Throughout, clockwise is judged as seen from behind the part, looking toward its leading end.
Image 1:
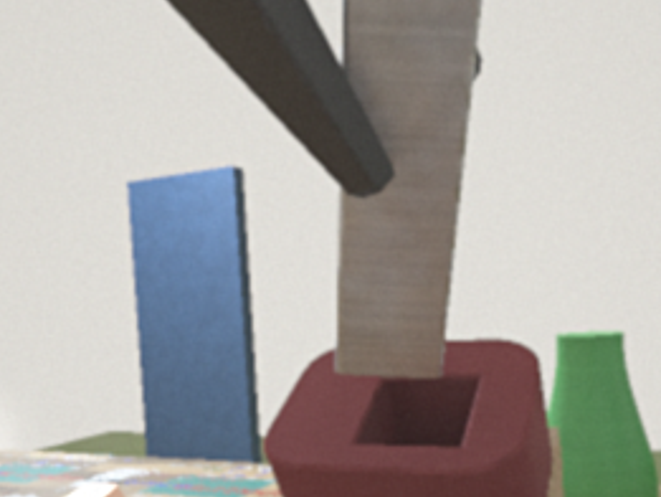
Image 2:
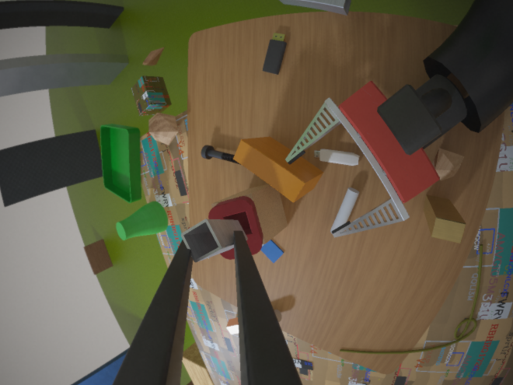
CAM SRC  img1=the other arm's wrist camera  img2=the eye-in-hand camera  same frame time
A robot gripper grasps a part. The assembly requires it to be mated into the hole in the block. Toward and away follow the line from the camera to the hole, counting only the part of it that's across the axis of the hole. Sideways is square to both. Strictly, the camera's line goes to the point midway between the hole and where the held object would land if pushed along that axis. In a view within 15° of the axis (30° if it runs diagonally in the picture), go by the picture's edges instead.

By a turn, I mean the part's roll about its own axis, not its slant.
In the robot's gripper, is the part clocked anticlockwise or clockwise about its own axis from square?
Anticlockwise
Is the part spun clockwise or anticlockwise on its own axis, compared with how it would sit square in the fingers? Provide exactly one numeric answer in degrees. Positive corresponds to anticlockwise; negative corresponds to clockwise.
29.2
